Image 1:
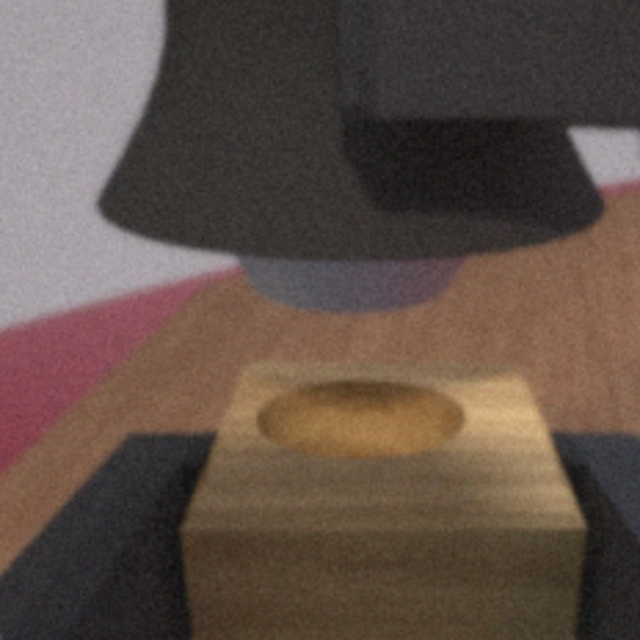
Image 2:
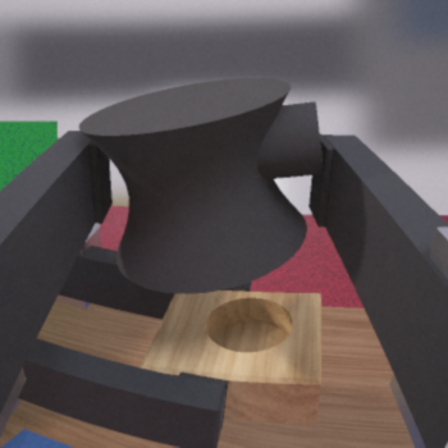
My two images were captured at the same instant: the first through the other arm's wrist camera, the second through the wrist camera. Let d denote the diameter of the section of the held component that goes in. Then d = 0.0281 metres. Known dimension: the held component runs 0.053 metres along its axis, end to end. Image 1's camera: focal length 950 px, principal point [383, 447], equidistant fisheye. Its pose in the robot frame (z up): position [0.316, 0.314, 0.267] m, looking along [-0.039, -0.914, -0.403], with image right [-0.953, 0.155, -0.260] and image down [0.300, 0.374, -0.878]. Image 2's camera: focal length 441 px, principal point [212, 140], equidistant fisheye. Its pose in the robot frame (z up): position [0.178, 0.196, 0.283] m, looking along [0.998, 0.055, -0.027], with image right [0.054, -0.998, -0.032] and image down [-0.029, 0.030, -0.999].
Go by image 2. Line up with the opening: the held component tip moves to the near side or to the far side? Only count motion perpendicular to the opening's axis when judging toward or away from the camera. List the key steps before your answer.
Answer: Image 2: tip at [216, 267], opening at [249, 323]
Image 1: tip at [350, 276], opening at [361, 415]
Let g be the gap along the axis, d the offset away from image 2's camera, and s the offset to the right in image 2
s ≈ -9.3 mm
In image 2 it looks 18.0 mm out along the axis: 0.76 g + 0.65 d + 0.03 s = 18.0
In image 1 it looks -1.1 mm across the axis (right is positive): -0.99 d - 0.17 s = -1.1
Solving: g = 21.7 mm, d = 2.7 mm
=> Near side
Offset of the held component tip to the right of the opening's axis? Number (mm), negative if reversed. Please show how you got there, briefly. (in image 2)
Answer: Tip at [216, 267], opening at [249, 323]
Gap along the axis ≈ 21.7 mm
Pushed straight in, it lands at [220, 319]
Its miss has a component of 28.0 px left
Scale that way ≈ 3.01 px/mm
Offset = 28.0 / 3.01 = 9.3 mm
=> -9.3
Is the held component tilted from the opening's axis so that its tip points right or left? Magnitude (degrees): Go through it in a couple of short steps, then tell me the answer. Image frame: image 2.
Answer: Tip at [216, 267]
50 mm back along its center line: [185, 111]
If it were straight, that would be at [203, 109]
The difference has a component of 18.5 px left
At about 3.68 px/mm, that's 18.5 / 3.68 = 5.0 mm
Its back end leans asin(5.0 / 50) = 6° that way, so its tip points right
=> Right, 6°
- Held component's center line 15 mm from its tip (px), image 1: [351, 154]
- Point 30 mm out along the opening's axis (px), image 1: [359, 196]
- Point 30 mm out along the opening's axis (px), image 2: [245, 246]
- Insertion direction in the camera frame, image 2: [0.07, 0.96, 0.28]
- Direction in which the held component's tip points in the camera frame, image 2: [0.17, 0.94, 0.28]
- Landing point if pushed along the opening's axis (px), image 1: [352, 443]
